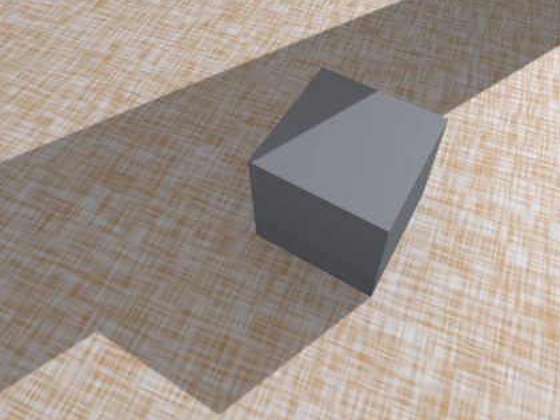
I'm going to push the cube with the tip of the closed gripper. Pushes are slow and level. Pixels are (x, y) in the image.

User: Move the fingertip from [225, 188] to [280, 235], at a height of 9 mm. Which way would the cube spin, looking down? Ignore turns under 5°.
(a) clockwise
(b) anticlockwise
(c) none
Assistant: b
